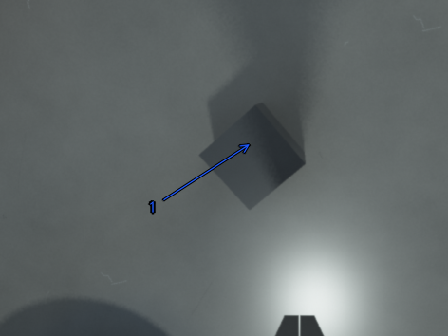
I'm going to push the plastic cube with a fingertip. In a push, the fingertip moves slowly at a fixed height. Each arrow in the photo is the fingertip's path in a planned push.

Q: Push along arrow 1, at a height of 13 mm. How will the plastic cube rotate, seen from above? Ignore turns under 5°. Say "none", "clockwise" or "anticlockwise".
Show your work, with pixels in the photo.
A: The push goes from [163, 199] to [248, 145].
In the photo, it goes mostly right.
The center of mass is at [256, 153].
The push's line passes above the center of mass.
Pushing right, above the center of mass, turns it clockwise.
Answer: clockwise
